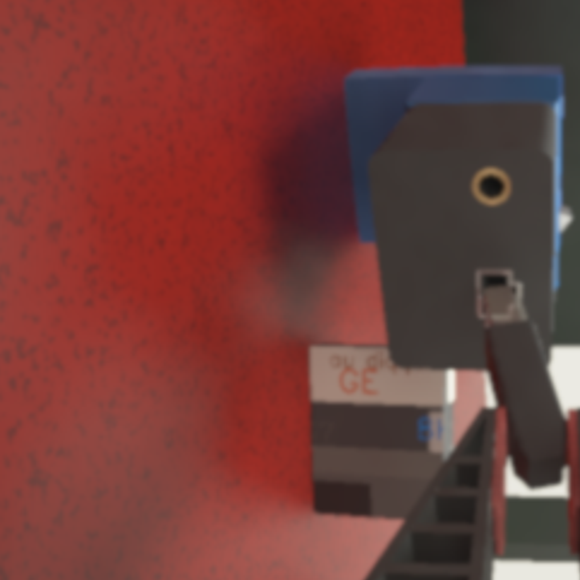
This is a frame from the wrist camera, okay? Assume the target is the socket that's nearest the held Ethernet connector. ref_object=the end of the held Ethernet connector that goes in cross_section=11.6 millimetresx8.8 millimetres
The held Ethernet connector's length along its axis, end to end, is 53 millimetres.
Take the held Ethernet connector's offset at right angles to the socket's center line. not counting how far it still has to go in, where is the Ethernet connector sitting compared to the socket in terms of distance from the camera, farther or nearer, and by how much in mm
nearer, 2.0 mm
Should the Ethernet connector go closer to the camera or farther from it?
Farther
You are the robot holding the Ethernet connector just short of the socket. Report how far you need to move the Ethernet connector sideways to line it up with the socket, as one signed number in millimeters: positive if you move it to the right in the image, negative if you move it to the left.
-1.1 mm
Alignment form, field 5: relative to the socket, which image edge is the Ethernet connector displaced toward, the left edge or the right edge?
Right edge
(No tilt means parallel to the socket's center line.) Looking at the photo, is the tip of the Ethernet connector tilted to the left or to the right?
To the left.
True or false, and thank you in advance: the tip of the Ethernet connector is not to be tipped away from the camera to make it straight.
False
